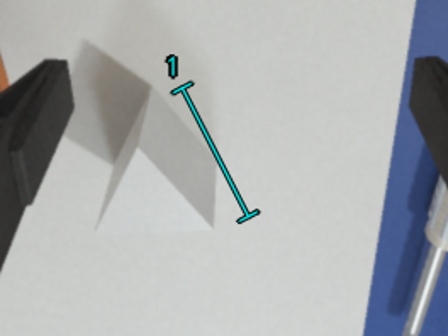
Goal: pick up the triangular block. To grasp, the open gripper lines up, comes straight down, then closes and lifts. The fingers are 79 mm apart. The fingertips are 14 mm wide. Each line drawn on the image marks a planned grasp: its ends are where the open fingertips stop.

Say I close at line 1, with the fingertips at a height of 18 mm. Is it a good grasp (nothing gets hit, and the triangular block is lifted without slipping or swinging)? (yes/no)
no
